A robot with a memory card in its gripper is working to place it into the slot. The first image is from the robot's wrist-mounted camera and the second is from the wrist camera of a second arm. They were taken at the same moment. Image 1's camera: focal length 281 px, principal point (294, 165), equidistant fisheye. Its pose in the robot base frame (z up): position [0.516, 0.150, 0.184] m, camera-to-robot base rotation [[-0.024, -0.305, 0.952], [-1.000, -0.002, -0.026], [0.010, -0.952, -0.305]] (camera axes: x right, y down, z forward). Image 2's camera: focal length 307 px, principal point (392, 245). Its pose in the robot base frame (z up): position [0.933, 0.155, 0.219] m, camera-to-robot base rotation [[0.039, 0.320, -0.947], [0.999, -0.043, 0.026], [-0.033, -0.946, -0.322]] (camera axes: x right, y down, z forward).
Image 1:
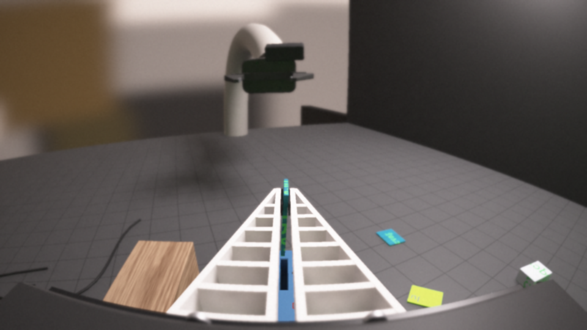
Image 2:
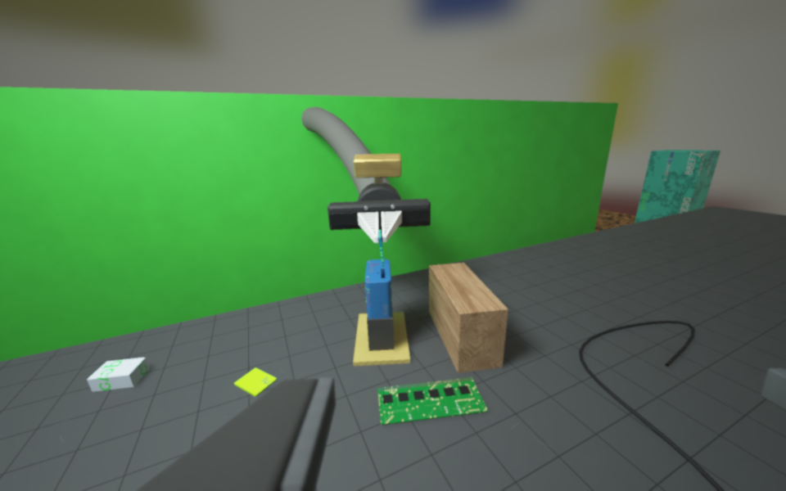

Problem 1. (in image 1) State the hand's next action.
Swing the memory card's top 3° left and 3° towards the camera, pivoting on its leading end. Move the memory card 0.68 cm towards the camera. Then push it straight in.

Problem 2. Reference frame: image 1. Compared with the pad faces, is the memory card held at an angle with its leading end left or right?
left
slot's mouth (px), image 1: (283, 273)
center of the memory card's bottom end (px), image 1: (282, 244)
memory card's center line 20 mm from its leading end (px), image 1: (284, 209)
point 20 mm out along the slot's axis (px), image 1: (283, 242)
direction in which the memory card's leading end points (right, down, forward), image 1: [-0.06, 0.97, 0.24]
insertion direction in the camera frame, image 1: [-0.01, 0.95, 0.31]
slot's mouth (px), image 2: (383, 272)
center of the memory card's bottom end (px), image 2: (382, 262)
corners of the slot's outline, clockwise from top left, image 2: (381, 268), (384, 268), (385, 277), (381, 278)
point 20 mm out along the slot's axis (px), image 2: (382, 255)
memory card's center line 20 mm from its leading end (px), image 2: (381, 244)
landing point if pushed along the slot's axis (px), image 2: (383, 275)
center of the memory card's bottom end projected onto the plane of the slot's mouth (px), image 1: (283, 265)

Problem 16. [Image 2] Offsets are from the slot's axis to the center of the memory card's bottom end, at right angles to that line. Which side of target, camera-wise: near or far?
Near.
